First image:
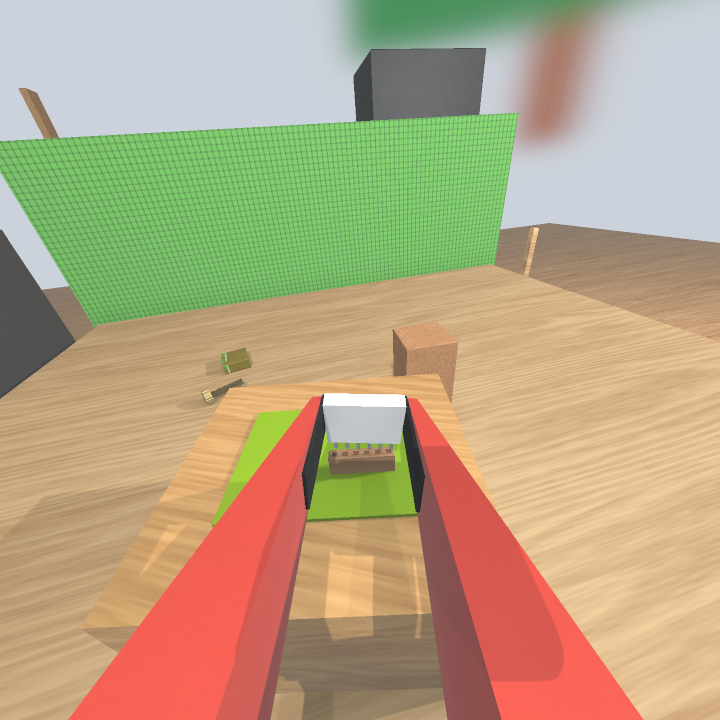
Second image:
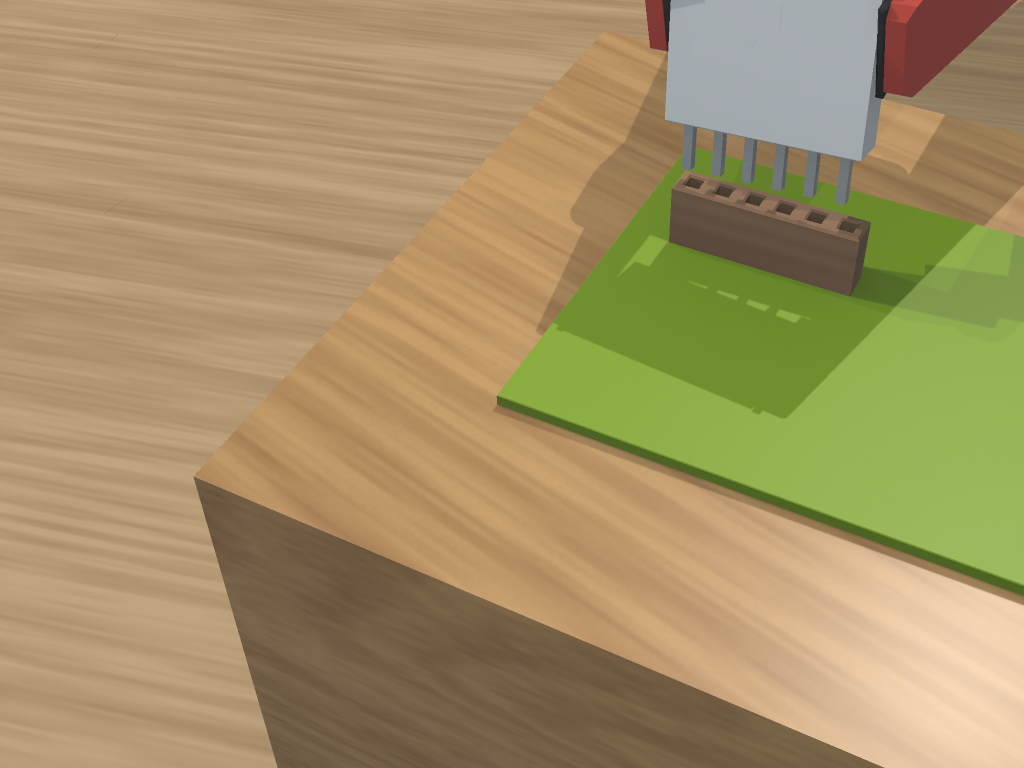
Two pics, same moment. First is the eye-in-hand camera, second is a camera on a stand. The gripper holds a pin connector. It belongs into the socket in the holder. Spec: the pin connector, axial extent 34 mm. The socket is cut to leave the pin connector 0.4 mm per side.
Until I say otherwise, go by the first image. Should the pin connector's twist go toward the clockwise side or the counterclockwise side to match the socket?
counterclockwise

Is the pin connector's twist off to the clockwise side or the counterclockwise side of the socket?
clockwise

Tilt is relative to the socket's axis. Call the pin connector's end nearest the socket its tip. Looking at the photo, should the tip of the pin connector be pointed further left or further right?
It should be pointed further right.

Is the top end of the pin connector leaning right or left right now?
Right

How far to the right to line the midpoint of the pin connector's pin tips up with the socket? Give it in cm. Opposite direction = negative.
-0.1

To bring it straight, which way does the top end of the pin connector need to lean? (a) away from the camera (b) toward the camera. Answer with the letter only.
a

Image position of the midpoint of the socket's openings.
[361, 452]

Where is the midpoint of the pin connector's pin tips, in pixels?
[363, 447]

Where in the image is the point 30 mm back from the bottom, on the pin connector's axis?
[364, 406]

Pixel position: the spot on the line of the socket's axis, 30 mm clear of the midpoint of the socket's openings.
[355, 402]

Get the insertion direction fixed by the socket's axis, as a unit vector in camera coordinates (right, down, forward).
[0.08, 0.85, 0.52]

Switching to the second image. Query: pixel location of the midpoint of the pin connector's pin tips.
[762, 184]

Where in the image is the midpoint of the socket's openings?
[769, 203]

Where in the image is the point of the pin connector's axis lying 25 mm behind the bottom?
[777, 26]

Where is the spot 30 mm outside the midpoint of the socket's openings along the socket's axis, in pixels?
[789, 32]

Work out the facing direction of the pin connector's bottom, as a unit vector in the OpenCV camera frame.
[0.01, 0.84, 0.55]

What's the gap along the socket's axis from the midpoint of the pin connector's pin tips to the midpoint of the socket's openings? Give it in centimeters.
0.3 cm

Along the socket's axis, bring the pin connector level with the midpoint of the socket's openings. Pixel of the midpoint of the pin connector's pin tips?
[761, 200]

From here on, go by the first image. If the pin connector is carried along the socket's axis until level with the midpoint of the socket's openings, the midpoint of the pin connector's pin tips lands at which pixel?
[364, 452]
